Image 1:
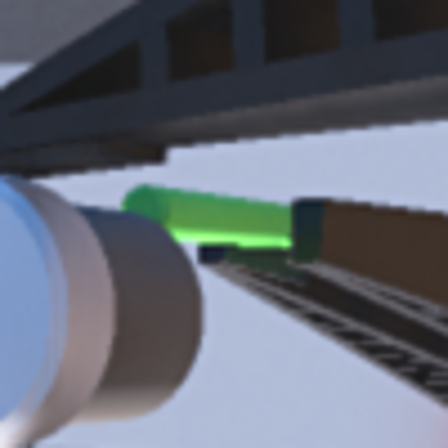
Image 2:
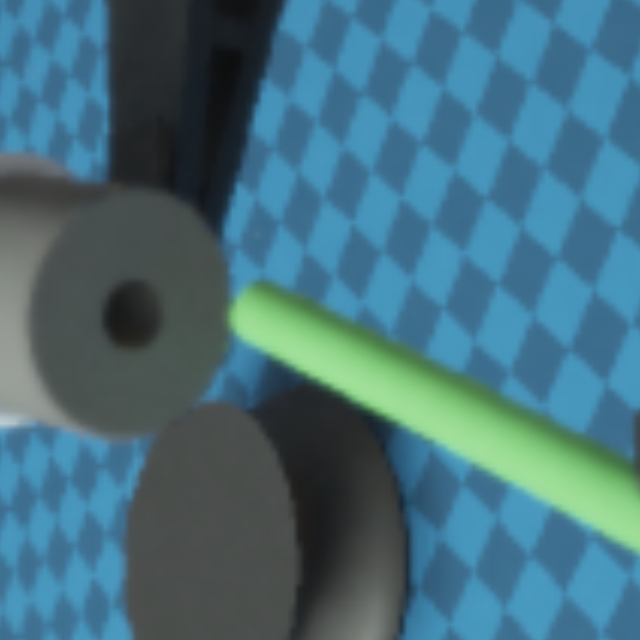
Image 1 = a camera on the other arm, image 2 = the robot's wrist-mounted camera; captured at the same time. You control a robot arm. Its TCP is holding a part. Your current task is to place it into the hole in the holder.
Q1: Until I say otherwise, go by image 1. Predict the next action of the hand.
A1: Tilt the part's tail end 11° closer to the camera, pivoting on its leading end. Shift the part 8.9 mm down in the image and 0.9 mm farther from the camera. Then push it straight in.
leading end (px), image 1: (142, 211)
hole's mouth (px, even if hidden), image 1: (115, 315)
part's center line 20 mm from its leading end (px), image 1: (212, 217)
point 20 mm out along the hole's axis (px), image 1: (224, 318)
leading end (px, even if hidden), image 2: (253, 307)
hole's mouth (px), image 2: (133, 315)
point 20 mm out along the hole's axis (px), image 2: (310, 352)
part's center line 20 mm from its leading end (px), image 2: (436, 400)
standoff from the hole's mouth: 1.7 mm
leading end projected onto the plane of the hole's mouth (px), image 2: (239, 304)
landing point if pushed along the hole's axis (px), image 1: (131, 209)

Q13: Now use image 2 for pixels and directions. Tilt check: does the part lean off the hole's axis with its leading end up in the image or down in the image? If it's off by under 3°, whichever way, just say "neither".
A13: up

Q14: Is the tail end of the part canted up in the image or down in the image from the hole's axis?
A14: down
